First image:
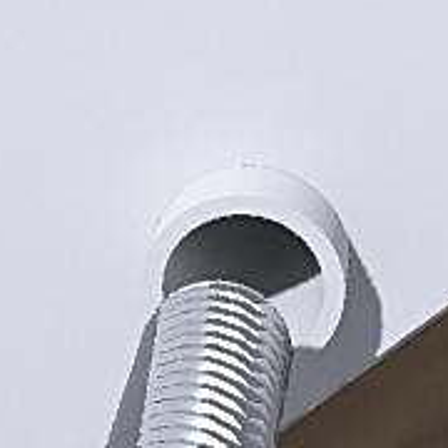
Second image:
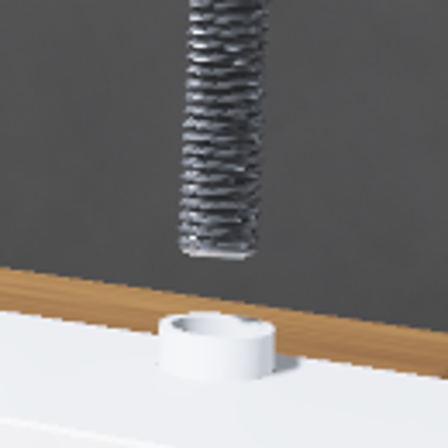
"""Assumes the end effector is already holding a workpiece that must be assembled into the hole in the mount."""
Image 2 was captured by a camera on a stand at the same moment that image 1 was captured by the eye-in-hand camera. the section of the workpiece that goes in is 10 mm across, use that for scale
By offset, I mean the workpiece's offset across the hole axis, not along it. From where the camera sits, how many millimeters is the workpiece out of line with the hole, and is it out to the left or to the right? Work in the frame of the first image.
0.8 mm, to the left

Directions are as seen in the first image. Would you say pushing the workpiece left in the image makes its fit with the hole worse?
Yes

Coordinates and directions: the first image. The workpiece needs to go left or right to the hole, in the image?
Right
